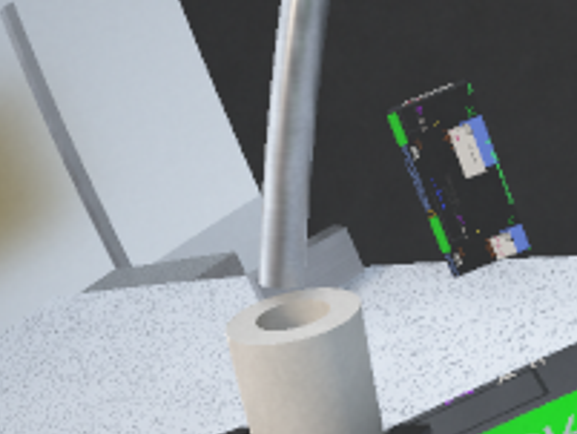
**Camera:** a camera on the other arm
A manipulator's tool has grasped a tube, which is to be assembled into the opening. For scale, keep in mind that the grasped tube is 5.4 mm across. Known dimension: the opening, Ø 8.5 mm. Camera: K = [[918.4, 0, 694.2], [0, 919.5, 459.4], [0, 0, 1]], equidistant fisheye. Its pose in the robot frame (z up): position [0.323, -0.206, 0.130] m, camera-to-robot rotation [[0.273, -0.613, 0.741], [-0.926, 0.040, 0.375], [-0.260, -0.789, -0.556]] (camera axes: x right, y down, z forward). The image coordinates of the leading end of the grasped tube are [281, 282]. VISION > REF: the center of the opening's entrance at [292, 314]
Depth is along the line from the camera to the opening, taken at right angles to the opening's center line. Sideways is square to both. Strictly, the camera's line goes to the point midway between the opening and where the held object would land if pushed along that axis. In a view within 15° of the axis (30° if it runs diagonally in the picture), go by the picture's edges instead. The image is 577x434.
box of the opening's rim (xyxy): [255, 299, 330, 330]

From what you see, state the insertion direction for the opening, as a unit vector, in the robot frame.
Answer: [-0.13, 0.23, -0.96]
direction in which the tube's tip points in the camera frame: [-0.17, 0.91, 0.38]

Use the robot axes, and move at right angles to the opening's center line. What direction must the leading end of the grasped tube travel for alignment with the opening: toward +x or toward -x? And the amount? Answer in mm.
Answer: -x, 5 mm
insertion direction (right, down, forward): [0.00, 0.85, 0.53]

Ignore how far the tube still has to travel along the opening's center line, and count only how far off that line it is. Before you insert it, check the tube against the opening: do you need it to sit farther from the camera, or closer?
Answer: Closer

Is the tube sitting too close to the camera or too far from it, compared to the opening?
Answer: Too far
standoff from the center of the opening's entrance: 2 mm

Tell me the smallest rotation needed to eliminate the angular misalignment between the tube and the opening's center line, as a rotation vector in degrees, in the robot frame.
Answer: [-7, -11, -2]

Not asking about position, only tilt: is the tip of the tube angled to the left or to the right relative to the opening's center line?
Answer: left

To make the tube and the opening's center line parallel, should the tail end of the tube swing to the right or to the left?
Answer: left

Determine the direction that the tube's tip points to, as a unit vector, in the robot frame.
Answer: [-0.32, 0.34, -0.89]
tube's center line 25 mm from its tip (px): [297, 63]

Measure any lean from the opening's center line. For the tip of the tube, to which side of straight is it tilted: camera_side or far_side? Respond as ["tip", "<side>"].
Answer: ["tip", "camera_side"]

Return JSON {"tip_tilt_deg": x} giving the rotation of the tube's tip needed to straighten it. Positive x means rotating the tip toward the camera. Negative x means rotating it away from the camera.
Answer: {"tip_tilt_deg": -4}
